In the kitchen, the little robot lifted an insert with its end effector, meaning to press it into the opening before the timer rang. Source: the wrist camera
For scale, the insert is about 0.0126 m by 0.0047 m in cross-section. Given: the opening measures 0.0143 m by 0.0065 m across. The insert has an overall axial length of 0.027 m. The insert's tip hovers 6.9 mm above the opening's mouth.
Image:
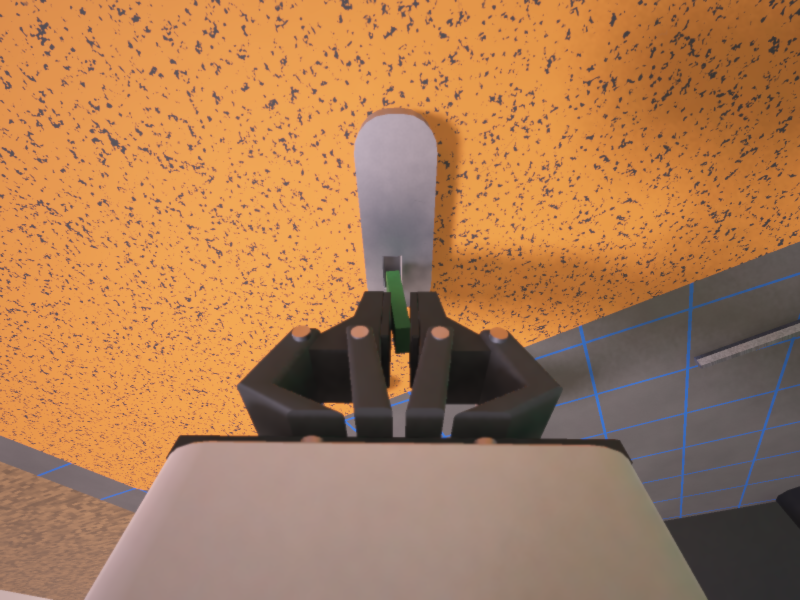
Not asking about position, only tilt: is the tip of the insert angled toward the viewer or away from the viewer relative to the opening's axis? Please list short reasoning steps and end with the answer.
If it were straight, the insert would be seen about 35° from end-on
It's seen about 42° from end-on
Its back end leans 42 - 35 = 7° away from the viewer, so its tip points toward the viewer
Final answer: Toward
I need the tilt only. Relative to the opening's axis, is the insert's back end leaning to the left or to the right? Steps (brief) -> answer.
Tip at (392, 284)
20 mm back along its center line: (399, 323)
If it were straight, that would be at (392, 319)
The difference has a component of 7.2 px to the right
At about 3.05 px/mm, that's 7.2 / 3.05 = 2.4 mm
Its back end leans asin(2.4 / 20) = 7° that way, so its tip points to the left
Final answer: Right
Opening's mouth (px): (392, 273)
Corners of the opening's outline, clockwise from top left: (383, 257), (400, 256), (401, 287), (385, 288)
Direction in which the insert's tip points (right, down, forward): [-0.13, -0.69, 0.71]
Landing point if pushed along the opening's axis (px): (392, 273)
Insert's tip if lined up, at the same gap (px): (392, 283)
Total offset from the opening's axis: 0.4 mm
